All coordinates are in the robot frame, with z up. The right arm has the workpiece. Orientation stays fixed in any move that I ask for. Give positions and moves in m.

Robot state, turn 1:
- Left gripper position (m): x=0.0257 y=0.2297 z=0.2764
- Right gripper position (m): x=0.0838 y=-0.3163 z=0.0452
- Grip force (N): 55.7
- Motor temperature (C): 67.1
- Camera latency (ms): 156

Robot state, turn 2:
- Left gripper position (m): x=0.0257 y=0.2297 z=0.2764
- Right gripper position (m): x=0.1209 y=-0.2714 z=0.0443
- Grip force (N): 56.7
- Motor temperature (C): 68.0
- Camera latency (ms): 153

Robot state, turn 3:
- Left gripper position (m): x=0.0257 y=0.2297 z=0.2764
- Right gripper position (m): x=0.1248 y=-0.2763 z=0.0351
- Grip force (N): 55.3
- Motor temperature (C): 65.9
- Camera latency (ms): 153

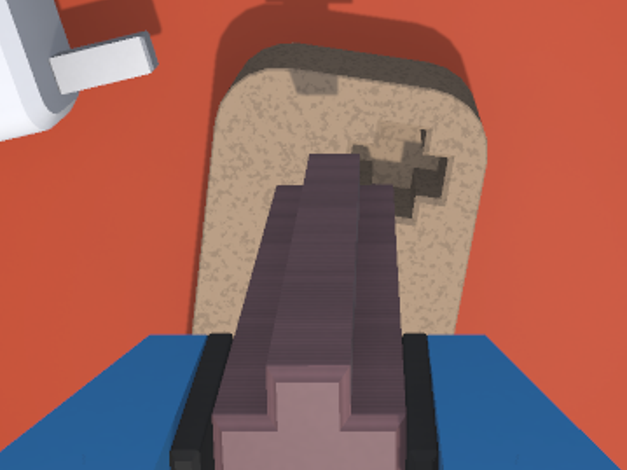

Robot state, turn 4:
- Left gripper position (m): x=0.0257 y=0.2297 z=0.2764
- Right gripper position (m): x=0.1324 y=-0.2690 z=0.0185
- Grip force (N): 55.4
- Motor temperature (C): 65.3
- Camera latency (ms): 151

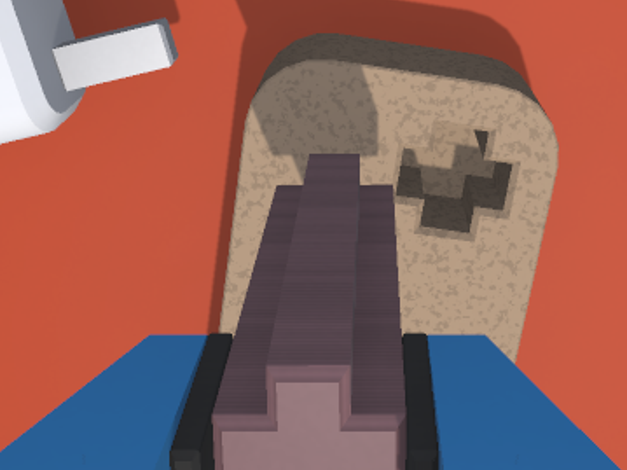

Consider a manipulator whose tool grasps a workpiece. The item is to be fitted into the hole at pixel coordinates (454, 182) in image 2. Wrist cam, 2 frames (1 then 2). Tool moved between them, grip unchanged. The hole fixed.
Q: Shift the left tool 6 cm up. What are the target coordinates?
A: x=0.0257 y=0.2297 z=0.3364

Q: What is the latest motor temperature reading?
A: 65.3 C
